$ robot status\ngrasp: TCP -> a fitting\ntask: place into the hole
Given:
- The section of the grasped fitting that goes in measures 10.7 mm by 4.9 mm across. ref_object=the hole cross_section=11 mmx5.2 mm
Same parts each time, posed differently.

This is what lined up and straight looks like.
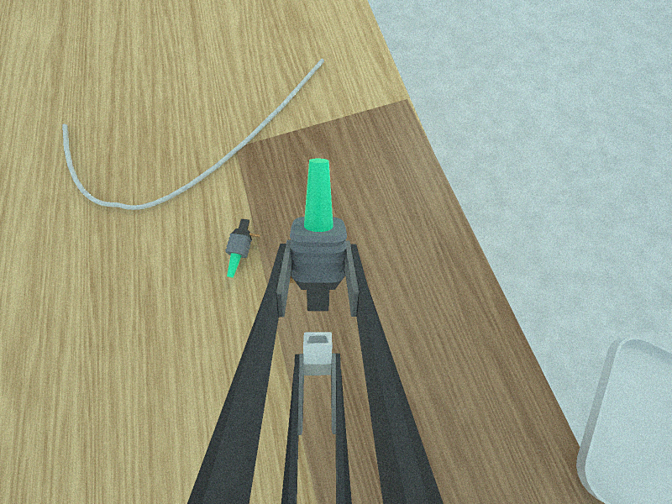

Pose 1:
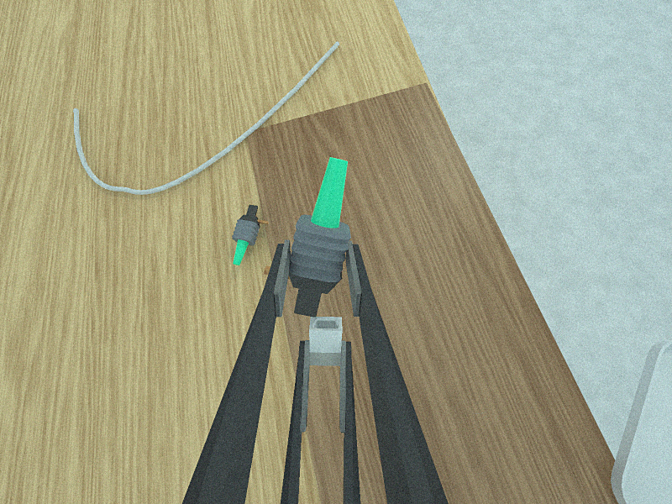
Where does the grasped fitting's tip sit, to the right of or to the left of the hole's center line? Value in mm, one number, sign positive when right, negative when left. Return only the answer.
-9.7
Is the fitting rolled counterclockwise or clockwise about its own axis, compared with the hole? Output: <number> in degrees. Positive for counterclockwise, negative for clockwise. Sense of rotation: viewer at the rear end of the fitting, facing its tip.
-1
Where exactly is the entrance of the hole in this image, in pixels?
(326, 323)

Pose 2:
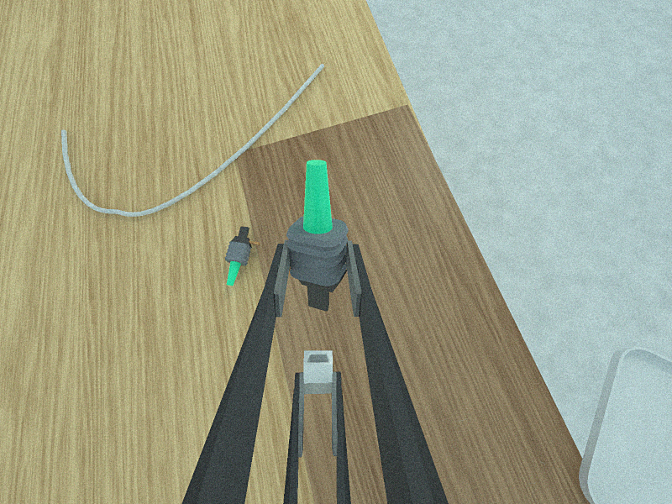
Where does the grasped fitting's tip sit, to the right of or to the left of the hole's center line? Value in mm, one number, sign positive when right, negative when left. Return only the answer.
0.4
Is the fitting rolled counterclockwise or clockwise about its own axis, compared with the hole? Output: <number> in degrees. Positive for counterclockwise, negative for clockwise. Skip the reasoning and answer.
-23
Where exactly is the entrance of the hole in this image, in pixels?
(318, 357)

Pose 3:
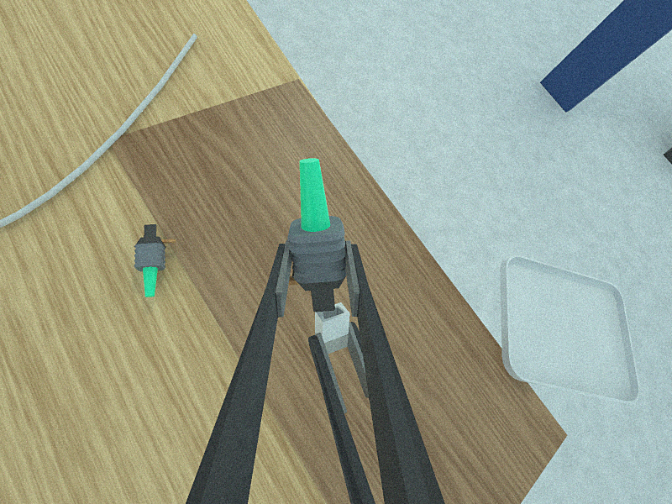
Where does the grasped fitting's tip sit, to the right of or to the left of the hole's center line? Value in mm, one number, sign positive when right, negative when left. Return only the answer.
-4.1
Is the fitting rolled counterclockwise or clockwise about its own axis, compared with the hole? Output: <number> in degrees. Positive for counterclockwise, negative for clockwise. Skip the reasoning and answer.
-25
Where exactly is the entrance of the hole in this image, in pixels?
(332, 311)

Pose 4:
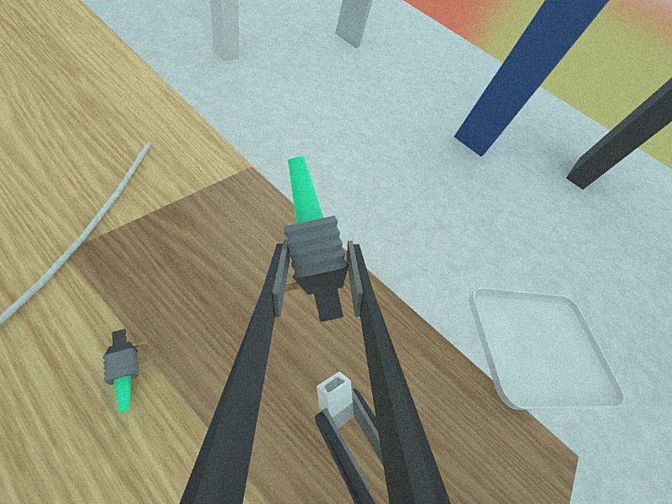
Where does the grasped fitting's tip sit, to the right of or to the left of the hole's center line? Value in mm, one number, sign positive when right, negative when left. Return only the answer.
2.5
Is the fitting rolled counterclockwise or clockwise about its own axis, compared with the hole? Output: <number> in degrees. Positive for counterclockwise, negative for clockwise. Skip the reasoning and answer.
-36
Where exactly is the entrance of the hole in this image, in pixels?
(333, 383)

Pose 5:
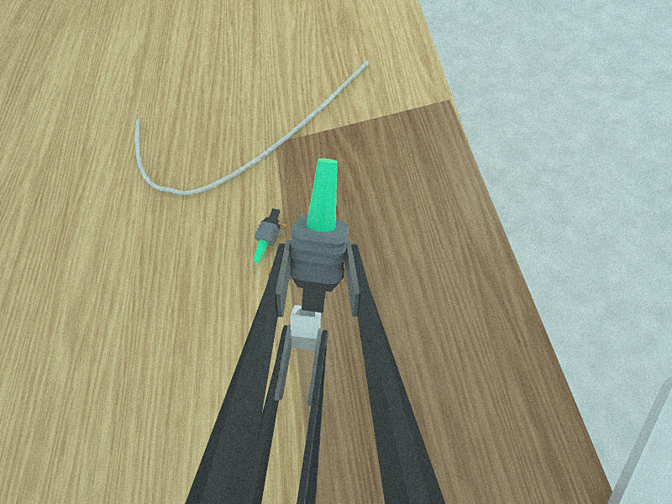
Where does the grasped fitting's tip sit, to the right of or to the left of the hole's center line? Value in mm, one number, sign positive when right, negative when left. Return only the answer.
3.6
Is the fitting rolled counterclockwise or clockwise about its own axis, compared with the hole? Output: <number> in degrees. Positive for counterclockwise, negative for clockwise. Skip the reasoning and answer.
3
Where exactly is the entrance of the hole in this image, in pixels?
(305, 311)

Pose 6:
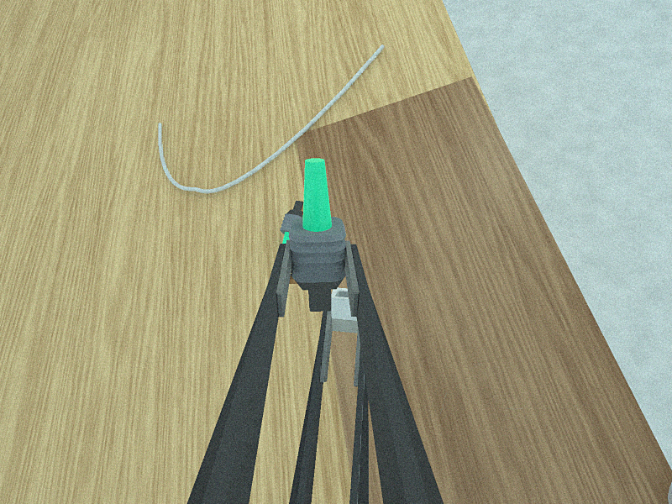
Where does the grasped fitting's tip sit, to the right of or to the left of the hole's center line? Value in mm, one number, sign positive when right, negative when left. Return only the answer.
-13.3
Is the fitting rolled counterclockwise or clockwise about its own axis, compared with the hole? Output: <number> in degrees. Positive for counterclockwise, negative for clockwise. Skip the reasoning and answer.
12
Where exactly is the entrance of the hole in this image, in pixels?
(345, 293)

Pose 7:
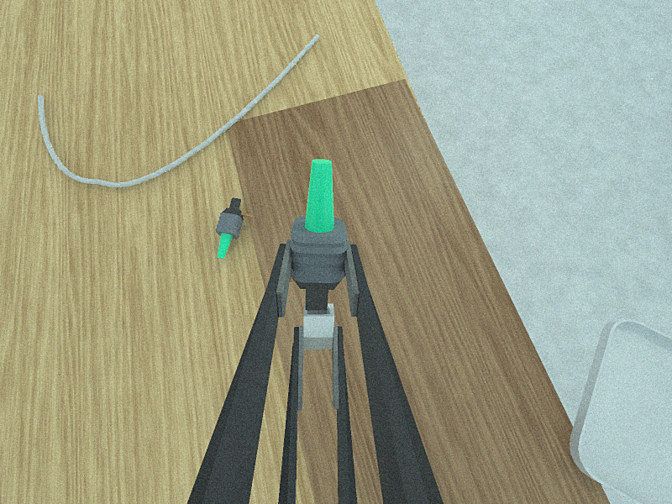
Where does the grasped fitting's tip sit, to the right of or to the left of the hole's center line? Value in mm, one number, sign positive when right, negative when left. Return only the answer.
-1.4
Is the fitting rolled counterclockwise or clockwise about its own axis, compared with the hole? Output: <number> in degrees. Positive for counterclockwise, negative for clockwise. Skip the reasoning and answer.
-2
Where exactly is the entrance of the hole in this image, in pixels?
(318, 309)
